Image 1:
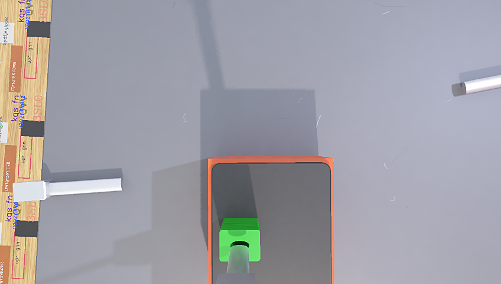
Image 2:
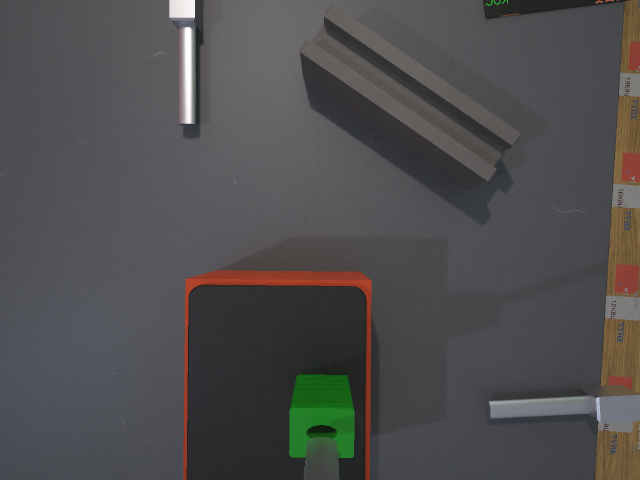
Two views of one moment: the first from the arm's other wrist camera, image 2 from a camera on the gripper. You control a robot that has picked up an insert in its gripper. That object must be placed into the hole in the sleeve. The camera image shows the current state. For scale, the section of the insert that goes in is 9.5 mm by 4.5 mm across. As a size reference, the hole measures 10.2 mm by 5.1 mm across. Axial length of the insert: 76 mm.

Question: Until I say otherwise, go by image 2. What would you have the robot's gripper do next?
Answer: It's lined up and straight, so push it straight in.
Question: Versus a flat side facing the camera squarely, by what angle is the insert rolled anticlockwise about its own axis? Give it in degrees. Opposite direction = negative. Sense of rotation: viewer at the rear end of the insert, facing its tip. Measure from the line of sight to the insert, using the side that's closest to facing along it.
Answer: 0
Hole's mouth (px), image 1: (239, 245)
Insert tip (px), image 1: (239, 249)
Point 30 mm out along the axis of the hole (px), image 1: (238, 264)
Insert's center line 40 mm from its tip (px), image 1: (237, 278)
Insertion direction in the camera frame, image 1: [-0.01, 0.01, 1.00]
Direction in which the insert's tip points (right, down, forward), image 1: [-0.01, 0.01, 1.00]
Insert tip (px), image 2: (321, 443)
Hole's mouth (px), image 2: (321, 432)
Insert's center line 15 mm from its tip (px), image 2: (321, 473)
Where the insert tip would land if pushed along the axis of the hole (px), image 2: (322, 433)
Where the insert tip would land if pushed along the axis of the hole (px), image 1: (239, 245)
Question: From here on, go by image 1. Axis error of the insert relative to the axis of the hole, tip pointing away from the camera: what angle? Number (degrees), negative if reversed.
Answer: 0
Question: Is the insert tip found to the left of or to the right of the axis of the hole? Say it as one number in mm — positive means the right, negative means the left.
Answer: -0.1
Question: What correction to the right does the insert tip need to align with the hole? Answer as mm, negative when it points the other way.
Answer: 0.1
